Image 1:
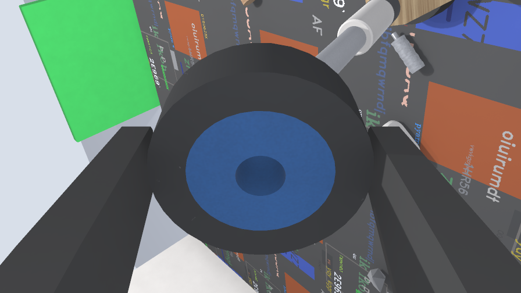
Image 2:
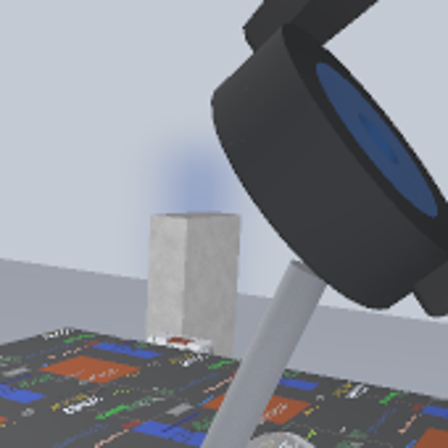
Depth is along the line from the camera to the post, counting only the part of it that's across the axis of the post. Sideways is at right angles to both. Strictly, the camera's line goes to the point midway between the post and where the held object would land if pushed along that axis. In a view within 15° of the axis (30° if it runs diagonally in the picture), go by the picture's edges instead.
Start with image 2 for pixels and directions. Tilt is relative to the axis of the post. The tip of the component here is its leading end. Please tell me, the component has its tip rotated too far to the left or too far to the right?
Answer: Too far to the left.
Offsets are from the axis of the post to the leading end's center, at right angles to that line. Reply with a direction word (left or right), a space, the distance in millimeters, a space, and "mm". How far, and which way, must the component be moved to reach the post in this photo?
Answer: right 7.0 mm
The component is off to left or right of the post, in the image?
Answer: Left
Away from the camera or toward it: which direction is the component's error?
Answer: Toward the camera.
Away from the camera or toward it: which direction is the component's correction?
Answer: Away from the camera.
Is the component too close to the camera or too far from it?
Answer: Too close
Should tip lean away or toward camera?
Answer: toward
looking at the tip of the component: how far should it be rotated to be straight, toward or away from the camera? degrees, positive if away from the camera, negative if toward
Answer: -12°
